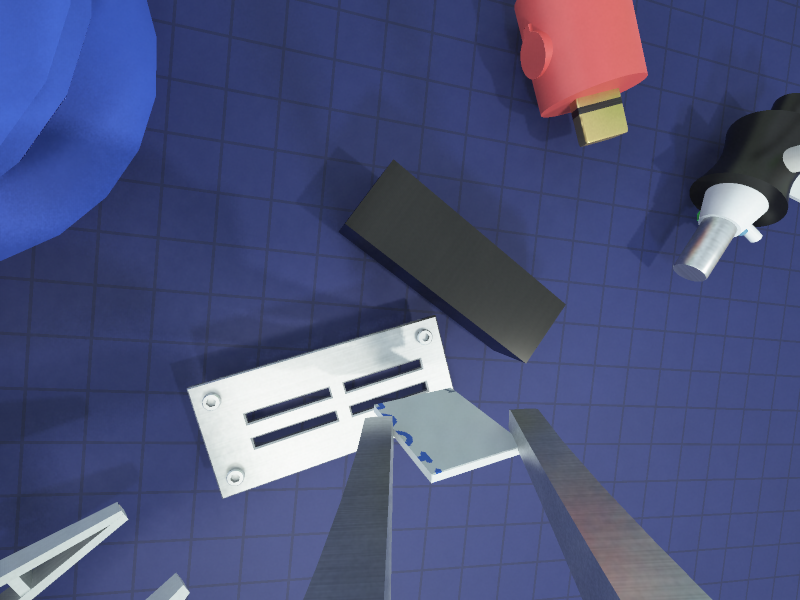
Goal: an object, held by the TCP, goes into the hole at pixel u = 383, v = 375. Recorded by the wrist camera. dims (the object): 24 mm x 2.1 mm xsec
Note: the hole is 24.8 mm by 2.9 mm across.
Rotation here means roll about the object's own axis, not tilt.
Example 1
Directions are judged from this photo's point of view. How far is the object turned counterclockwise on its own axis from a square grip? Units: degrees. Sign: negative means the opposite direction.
-3.3
